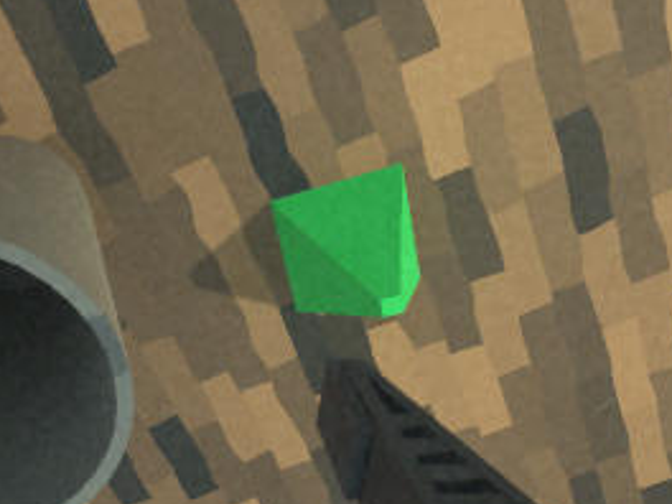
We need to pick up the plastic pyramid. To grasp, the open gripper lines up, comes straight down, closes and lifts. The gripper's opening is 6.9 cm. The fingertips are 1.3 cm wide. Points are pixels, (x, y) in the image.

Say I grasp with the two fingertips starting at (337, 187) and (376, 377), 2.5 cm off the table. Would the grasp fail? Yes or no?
No
